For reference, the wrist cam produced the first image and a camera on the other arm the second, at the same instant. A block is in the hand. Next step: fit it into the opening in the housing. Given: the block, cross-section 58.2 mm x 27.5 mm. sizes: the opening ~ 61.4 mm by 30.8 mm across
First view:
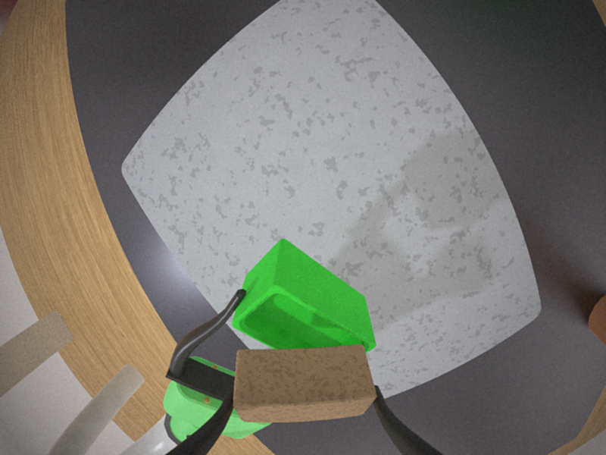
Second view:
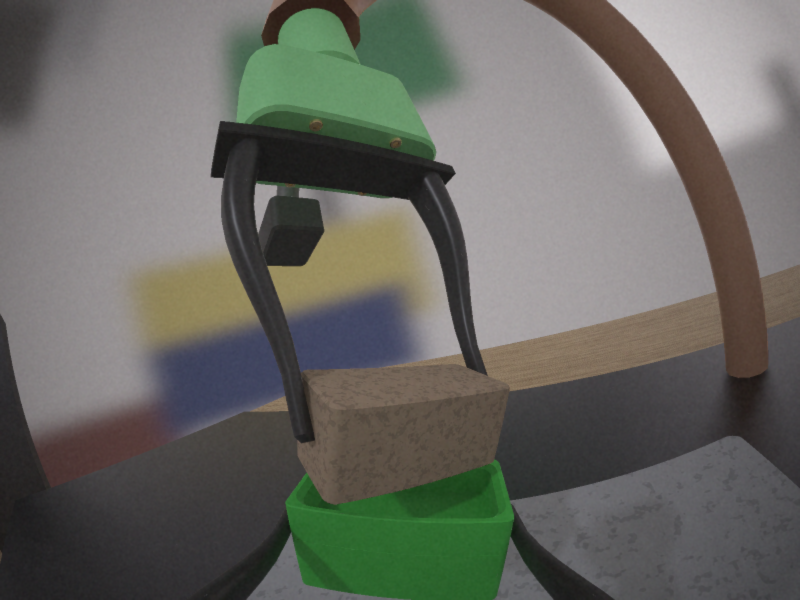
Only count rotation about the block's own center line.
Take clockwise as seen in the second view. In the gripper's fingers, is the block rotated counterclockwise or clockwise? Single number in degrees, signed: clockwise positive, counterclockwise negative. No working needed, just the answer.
3
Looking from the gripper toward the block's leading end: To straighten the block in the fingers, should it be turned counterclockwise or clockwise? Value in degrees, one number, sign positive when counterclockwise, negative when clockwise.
3
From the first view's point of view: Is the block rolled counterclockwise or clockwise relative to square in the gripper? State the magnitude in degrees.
clockwise, 3°
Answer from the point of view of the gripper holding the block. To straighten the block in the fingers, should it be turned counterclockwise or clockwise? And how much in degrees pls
counterclockwise, 3°
